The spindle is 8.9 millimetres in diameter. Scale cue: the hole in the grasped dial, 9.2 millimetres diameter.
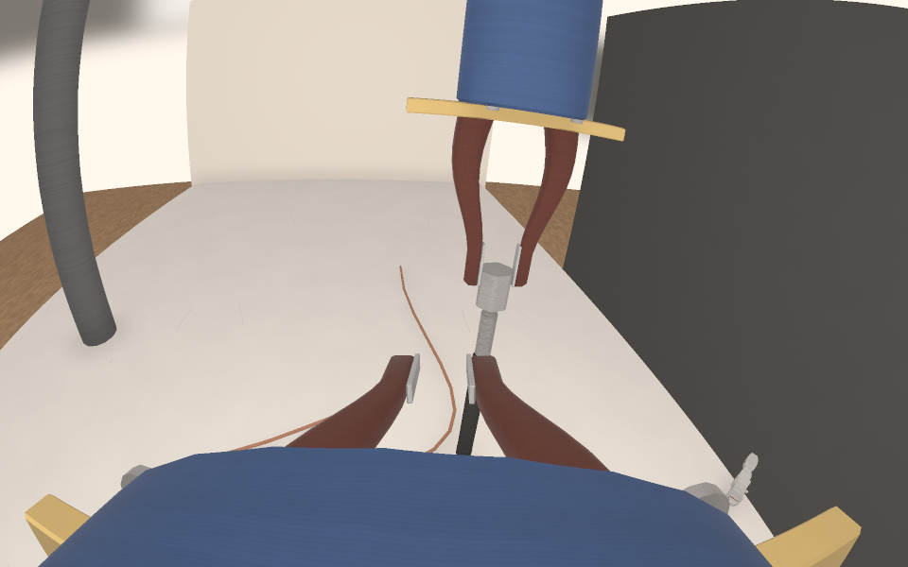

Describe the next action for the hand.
It's lined up and straight, so guide it straight on.
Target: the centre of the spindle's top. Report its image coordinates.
(490, 310)
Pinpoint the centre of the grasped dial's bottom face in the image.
(490, 304)
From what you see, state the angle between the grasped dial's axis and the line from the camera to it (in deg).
60
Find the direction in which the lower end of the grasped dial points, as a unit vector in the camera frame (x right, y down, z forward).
[-0.10, 0.88, 0.47]
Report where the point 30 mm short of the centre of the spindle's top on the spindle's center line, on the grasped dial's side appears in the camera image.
(498, 257)
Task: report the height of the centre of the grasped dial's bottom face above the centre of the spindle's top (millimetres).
3.7
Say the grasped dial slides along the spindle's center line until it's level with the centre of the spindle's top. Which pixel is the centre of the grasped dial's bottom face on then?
(489, 310)
